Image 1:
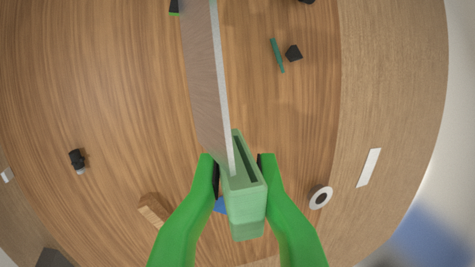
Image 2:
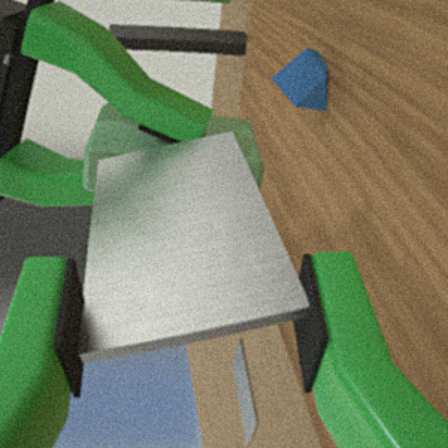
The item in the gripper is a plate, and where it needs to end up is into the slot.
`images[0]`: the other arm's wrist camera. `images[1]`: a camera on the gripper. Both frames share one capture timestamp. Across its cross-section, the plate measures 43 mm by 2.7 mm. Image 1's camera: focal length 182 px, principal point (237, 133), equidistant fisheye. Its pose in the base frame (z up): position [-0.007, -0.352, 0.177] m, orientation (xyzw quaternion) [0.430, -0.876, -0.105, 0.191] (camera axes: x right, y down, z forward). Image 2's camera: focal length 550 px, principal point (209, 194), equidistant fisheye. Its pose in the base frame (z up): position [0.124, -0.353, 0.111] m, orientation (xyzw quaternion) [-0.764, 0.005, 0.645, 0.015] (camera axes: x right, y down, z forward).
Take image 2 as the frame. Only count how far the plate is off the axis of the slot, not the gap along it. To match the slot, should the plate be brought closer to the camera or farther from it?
Farther
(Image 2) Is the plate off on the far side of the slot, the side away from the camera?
No
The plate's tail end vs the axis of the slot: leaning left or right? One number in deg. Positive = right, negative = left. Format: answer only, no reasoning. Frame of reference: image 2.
5
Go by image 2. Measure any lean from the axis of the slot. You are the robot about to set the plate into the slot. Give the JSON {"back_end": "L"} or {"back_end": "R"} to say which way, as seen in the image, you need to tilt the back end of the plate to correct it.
{"back_end": "L"}
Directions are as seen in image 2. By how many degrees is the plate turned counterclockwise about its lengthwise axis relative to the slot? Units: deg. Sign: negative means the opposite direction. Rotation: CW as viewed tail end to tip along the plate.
18
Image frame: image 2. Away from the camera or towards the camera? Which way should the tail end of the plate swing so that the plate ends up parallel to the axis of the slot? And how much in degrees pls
Away, 1°
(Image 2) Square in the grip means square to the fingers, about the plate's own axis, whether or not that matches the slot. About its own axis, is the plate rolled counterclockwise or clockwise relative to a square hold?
Counterclockwise
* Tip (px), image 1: (213, 155)
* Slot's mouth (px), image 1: (243, 154)
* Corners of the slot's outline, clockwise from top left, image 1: (232, 135), (237, 134), (258, 181), (251, 182)
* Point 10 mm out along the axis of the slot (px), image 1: (242, 137)
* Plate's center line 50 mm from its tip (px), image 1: (197, 52)
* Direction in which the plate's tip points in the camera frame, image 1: [0.10, 0.91, 0.39]
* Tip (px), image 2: (166, 149)
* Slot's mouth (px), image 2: (160, 188)
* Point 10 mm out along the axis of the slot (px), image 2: (159, 203)
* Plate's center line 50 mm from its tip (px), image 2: (178, 232)
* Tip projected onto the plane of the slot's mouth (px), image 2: (166, 146)
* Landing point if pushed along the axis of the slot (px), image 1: (213, 158)
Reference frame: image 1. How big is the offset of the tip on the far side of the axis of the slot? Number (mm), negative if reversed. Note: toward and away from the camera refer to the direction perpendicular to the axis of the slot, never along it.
-1.5
